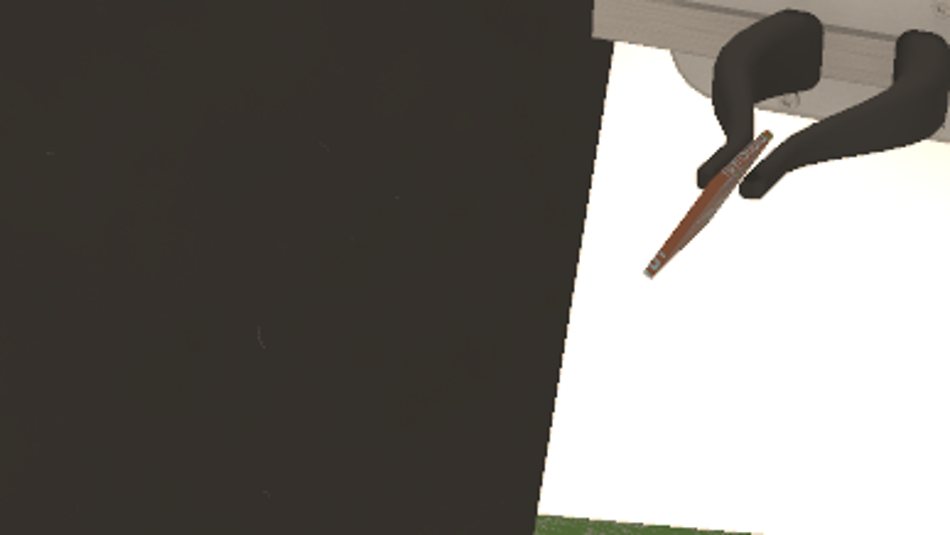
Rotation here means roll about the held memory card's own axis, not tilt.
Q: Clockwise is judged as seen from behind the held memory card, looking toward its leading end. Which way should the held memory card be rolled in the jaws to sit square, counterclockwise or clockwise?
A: Clockwise
